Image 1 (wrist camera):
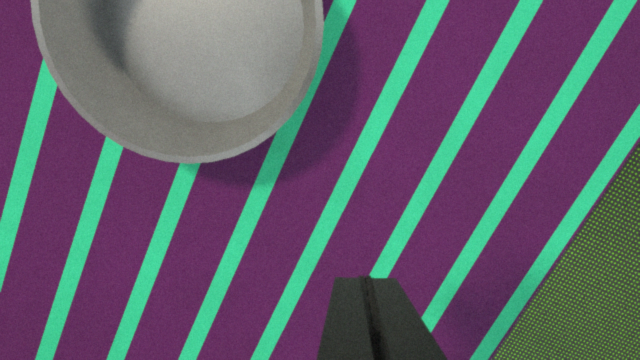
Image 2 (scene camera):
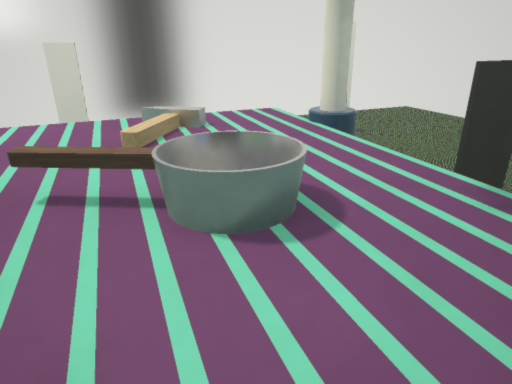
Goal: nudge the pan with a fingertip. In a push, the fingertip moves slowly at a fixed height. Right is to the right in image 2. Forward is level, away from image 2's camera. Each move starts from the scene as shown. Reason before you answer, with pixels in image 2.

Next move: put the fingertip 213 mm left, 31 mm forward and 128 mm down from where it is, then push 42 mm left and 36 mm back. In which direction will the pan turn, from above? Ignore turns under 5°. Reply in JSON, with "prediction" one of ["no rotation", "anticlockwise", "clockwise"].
Center of mass: (220, 182)
Path: (120, 146) to (60, 157)
Looking along the push, its line passes 96 mm right of the center of mass.
Pushing on the right turns it counterclockwise.
Answer: {"prediction": "anticlockwise"}

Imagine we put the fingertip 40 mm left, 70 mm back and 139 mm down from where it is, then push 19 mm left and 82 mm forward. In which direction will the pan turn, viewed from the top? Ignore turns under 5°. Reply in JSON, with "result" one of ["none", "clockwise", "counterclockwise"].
Center of mass: (220, 182)
Path: (309, 194) to (278, 161)
Looking along the push, its line passes 57 mm right of the center of mass.
Pushing on the right turns it counterclockwise.
Answer: {"result": "counterclockwise"}

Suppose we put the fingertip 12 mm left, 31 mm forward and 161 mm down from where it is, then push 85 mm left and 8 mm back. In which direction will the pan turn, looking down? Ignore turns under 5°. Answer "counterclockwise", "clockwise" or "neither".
Center of mass: (220, 182)
Path: (322, 176) to (238, 180)
Looking along the push, its line passes 30 mm right of the center of mass.
Pushing on the right turns it counterclockwise.
Answer: counterclockwise
